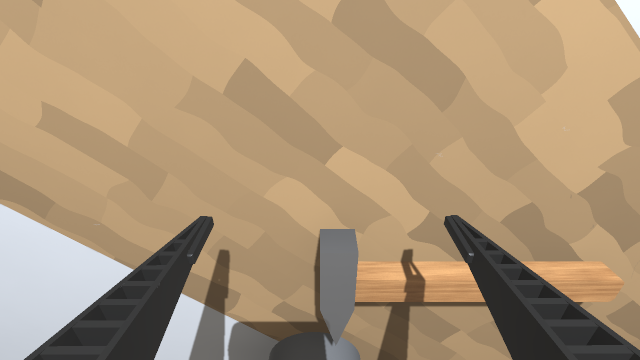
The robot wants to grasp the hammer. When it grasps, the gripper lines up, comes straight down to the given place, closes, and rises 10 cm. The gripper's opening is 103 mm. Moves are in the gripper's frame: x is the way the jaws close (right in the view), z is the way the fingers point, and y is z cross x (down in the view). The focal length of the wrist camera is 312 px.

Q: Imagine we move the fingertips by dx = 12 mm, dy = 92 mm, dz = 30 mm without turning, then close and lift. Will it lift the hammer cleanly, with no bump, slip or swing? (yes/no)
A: yes

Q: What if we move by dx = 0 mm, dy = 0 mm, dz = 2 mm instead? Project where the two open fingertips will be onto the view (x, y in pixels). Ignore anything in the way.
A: (214, 218) and (442, 217)
